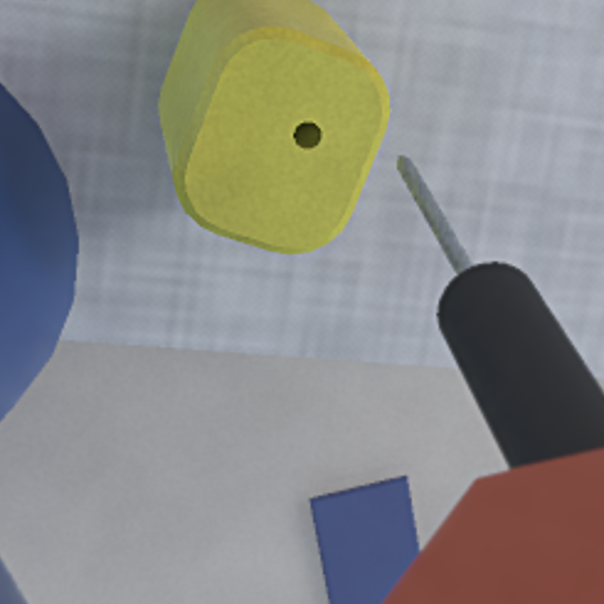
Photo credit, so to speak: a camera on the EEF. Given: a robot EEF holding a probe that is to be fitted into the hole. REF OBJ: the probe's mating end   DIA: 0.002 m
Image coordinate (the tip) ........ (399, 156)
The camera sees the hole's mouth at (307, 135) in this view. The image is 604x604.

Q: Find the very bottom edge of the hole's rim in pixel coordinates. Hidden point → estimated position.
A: (308, 149)

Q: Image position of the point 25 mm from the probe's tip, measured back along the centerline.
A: (449, 242)

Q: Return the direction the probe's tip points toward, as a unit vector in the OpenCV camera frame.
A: [-0.29, -0.39, 0.87]

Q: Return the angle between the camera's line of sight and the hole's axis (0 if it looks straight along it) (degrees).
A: 16

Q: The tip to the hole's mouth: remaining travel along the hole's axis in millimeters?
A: 16.6 mm

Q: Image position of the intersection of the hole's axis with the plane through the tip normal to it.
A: (327, 170)

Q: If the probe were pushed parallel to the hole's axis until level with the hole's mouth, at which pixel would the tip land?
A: (374, 122)

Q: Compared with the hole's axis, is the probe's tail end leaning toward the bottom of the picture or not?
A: Yes

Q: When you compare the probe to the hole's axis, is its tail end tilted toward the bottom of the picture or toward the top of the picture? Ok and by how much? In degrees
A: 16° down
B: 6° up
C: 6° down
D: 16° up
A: C

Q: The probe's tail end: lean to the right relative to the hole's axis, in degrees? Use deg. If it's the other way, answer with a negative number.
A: 1

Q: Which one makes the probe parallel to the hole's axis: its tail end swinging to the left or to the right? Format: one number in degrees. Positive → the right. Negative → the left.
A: -1

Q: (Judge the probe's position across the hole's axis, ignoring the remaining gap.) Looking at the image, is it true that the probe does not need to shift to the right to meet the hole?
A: Yes

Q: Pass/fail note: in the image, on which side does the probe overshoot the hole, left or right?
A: Right

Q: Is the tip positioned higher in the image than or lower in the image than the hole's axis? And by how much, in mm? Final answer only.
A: 1.0 mm higher

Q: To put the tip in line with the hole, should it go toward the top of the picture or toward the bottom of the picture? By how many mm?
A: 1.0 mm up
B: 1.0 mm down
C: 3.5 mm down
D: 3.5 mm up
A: B

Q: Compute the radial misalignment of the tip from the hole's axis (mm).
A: 8.6
